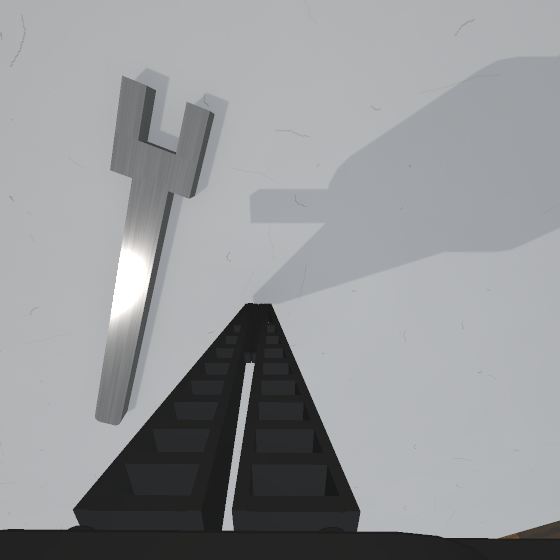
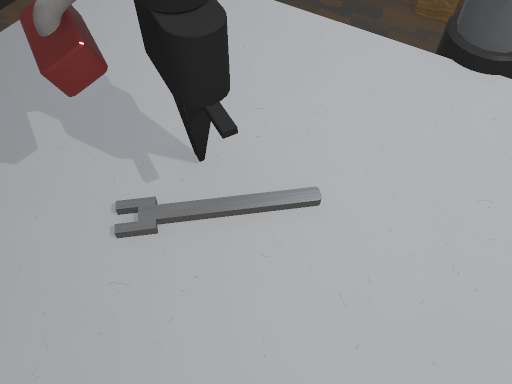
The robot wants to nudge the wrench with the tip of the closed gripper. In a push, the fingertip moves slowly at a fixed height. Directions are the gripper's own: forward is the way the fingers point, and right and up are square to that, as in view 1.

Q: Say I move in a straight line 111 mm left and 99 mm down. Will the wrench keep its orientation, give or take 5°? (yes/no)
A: yes

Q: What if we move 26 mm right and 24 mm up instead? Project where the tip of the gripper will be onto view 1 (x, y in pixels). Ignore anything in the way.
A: (321, 256)

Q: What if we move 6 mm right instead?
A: (271, 307)
